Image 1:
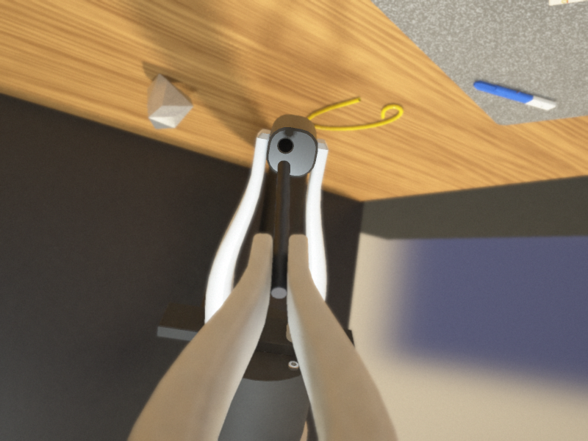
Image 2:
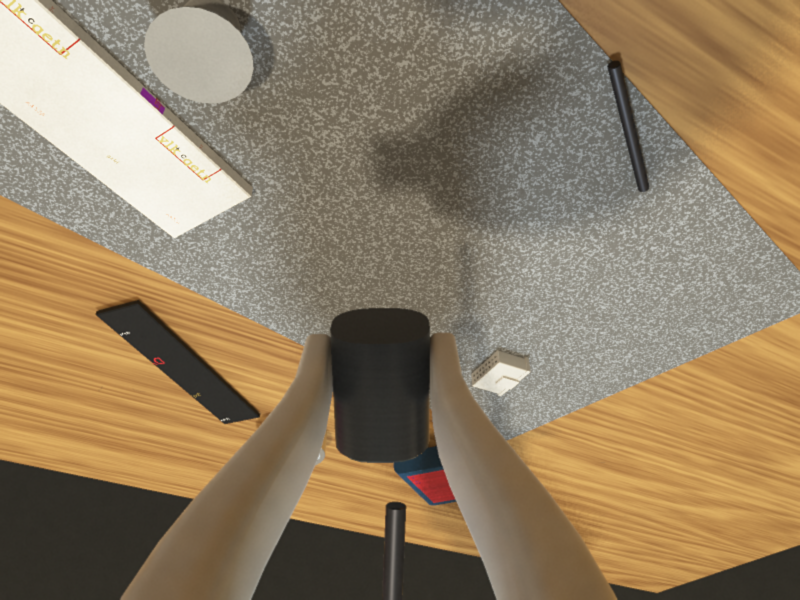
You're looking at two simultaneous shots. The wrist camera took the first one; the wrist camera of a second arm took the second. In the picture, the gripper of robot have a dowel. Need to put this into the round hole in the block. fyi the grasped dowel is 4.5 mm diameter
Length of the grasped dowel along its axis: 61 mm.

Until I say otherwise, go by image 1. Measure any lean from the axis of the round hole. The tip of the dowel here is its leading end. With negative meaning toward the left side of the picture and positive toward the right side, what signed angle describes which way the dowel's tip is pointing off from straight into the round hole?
-2°
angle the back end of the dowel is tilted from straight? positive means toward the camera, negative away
-15°
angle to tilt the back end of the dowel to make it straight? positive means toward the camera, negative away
+15°
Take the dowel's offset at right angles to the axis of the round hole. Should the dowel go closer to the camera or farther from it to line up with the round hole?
Closer
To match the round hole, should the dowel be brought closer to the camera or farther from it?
Closer
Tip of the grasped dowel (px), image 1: [283, 165]
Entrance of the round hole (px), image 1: [285, 145]
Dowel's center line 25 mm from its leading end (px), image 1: [282, 208]
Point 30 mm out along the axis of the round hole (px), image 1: [283, 169]
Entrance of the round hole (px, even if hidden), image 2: [396, 433]
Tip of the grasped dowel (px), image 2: [396, 504]
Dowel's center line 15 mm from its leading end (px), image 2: [393, 572]
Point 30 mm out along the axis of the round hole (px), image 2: [398, 550]
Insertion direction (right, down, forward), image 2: [-0.01, -0.94, -0.33]
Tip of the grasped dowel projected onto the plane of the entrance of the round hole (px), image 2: [395, 440]
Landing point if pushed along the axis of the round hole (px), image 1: [285, 153]
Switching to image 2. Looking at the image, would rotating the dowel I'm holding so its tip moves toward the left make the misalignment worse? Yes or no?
No
